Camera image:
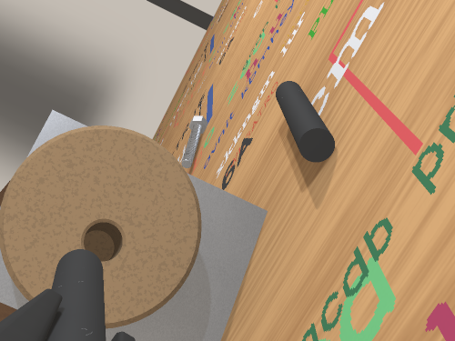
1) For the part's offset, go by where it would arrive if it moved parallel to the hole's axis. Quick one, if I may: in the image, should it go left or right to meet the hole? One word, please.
right

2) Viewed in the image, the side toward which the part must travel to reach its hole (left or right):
Right

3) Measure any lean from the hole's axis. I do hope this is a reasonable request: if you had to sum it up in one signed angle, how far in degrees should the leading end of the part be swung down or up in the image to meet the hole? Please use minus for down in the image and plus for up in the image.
-18°

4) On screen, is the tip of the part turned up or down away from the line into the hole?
up

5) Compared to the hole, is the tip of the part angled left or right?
Right.

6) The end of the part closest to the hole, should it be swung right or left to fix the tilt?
It should be swung left.

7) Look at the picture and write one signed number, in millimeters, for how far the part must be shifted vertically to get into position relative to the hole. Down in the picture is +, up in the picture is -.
-10 mm

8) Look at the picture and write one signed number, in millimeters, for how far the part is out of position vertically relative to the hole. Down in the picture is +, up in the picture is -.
+10 mm
